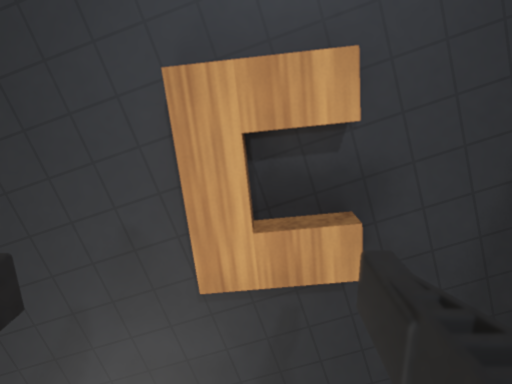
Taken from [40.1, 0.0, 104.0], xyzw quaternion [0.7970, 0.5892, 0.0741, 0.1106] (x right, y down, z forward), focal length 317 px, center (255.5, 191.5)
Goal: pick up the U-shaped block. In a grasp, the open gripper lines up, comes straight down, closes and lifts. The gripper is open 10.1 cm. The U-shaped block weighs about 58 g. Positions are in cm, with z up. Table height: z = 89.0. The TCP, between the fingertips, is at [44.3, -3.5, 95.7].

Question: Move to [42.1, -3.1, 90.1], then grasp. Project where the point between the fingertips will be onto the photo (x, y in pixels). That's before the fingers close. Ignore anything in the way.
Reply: [207, 171]

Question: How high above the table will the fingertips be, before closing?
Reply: 1.1 cm

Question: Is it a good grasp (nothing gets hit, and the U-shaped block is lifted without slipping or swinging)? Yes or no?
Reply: Yes

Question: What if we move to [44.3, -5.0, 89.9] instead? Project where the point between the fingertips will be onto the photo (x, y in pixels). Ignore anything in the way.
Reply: [185, 224]

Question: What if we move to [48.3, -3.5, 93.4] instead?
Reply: [234, 336]

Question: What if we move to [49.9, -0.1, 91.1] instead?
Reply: [318, 311]
